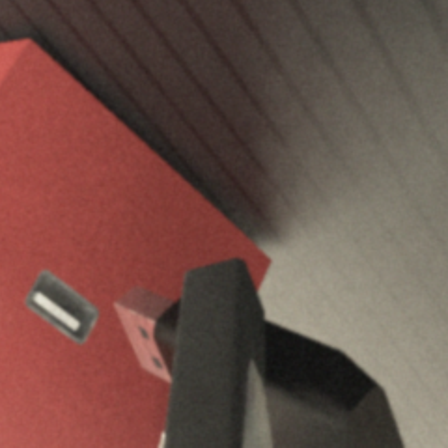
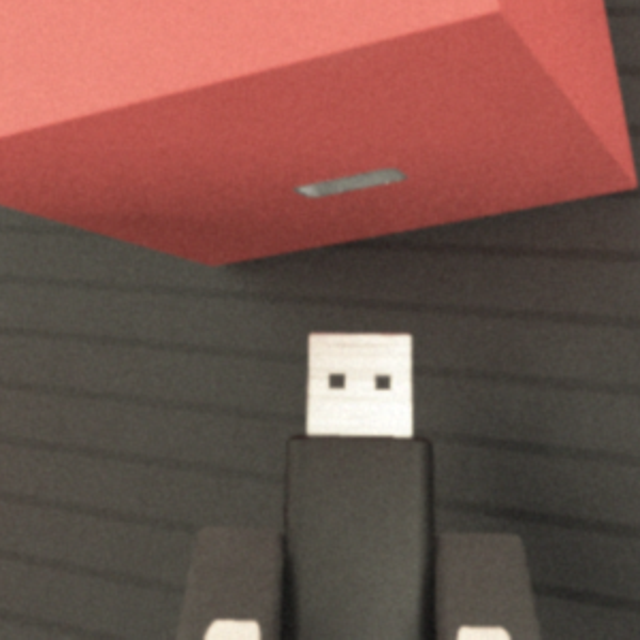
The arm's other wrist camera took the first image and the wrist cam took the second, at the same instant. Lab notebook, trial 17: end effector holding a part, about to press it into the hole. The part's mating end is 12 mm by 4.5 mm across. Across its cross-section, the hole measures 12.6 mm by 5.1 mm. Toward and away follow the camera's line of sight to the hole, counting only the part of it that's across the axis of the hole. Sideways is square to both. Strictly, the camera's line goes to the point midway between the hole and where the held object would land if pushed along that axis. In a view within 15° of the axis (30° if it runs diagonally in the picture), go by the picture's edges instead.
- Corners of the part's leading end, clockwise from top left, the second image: (309, 332), (411, 333), (410, 342), (310, 341)
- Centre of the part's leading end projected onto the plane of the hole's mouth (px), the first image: (65, 310)
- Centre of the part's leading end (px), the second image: (360, 337)
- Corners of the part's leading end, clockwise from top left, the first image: (112, 303), (135, 283), (164, 348), (141, 368)
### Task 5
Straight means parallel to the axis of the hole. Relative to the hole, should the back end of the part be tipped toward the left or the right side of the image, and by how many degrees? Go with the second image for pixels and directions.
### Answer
Toward the right side, 6 degrees
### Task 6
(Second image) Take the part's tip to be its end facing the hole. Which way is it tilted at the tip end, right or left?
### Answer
right
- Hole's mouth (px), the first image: (63, 307)
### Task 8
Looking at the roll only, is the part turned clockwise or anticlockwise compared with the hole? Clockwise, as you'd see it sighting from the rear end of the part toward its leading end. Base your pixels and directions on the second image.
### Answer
Clockwise
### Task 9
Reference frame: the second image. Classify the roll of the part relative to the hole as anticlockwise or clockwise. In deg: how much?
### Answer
23° clockwise
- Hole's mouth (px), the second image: (350, 183)
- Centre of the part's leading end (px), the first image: (138, 326)
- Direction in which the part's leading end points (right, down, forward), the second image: [0.03, -0.91, 0.40]
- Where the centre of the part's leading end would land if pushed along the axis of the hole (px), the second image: (344, 183)
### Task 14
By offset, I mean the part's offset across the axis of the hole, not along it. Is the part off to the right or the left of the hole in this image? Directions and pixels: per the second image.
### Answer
The left
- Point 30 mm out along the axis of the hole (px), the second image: (375, 431)
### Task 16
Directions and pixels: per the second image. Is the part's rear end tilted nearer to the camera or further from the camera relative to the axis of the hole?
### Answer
Nearer
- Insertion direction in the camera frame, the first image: [-0.68, 0.11, 0.73]
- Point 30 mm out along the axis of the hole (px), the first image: (185, 332)
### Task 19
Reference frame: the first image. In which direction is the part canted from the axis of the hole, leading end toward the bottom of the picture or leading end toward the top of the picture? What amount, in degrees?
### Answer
9° up
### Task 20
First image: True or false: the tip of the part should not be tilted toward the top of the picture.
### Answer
True
